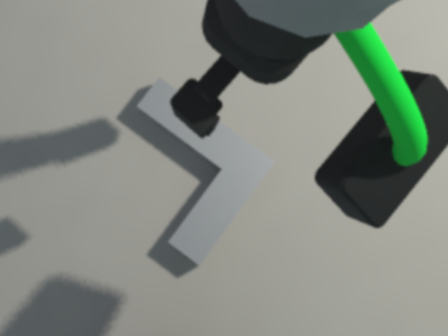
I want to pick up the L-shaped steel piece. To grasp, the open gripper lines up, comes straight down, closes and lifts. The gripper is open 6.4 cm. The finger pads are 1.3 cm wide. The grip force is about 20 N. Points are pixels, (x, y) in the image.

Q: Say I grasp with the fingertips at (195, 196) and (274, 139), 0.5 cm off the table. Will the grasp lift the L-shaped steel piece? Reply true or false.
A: false
